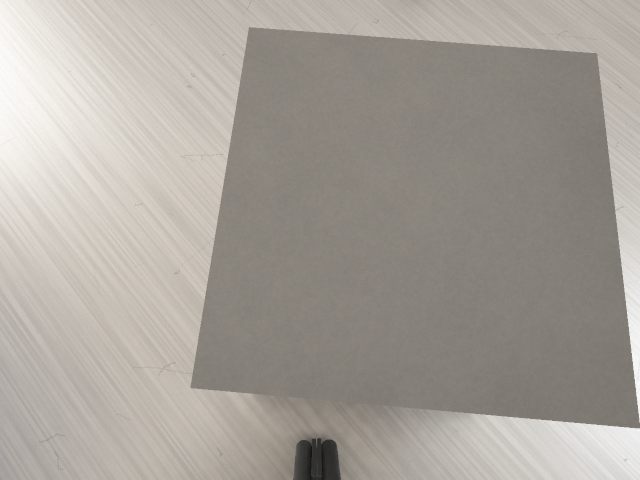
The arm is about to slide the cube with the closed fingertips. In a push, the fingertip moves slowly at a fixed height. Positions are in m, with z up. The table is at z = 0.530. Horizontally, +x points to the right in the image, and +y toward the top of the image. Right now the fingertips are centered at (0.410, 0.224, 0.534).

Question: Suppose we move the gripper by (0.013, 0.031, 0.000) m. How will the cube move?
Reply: It slides along with almost no turn.

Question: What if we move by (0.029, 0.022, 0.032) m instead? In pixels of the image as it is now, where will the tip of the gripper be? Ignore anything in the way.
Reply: (459, 371)
